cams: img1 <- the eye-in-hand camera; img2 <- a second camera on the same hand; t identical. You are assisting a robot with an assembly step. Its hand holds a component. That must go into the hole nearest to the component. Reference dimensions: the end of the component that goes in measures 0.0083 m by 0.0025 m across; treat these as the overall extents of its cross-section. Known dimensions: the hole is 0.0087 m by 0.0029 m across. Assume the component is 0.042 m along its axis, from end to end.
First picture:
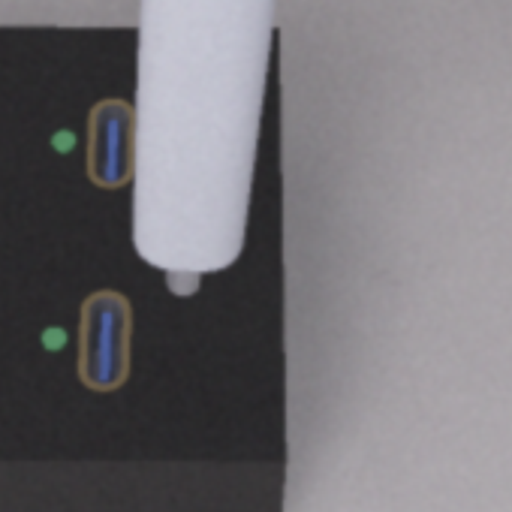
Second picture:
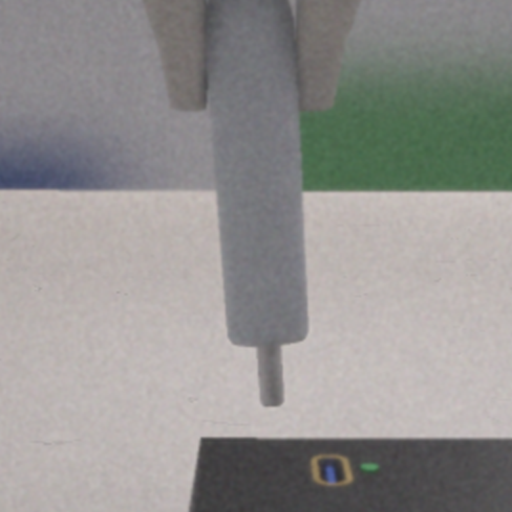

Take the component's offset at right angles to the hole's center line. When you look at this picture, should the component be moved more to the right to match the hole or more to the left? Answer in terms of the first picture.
left

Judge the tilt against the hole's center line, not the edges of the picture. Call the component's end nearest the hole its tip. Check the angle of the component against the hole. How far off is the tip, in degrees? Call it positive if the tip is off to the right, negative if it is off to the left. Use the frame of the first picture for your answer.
-4°

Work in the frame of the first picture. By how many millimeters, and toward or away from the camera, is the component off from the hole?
2 mm away from the camera.
